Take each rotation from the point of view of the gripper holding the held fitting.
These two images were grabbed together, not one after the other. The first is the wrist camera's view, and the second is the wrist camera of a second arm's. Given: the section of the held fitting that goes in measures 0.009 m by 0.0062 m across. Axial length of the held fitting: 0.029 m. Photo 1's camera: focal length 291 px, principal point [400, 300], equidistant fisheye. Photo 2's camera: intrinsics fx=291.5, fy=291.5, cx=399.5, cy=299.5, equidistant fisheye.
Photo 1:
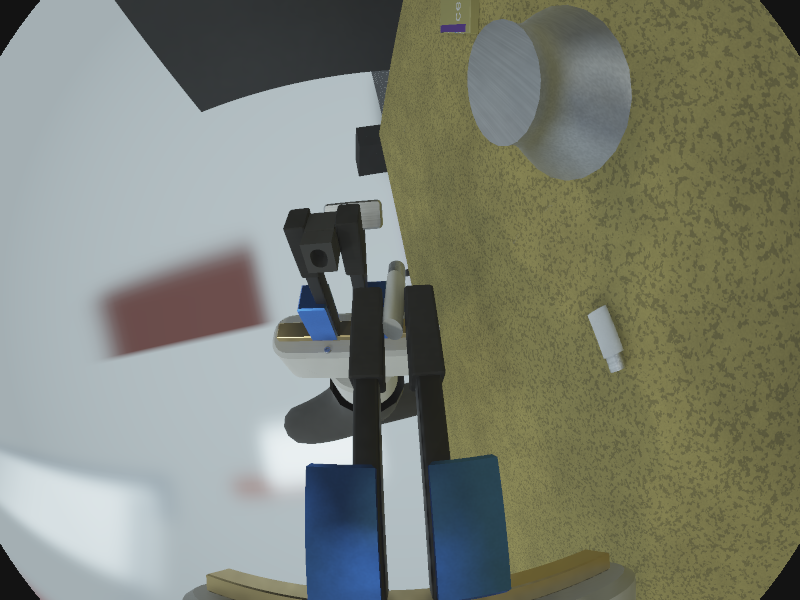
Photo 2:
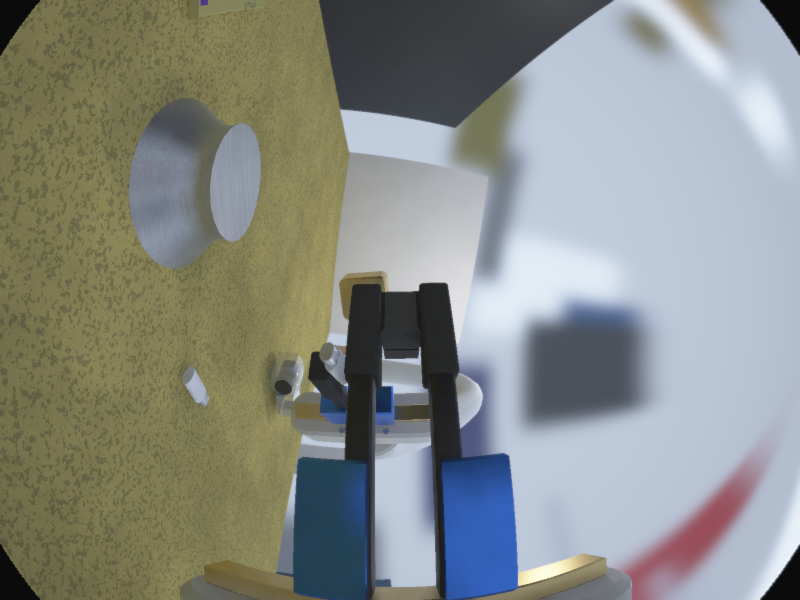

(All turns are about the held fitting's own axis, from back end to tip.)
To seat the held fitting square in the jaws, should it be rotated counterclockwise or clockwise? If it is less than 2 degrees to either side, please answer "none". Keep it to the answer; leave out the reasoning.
Clockwise

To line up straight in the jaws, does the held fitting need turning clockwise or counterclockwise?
Clockwise

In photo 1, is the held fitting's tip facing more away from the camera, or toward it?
Away
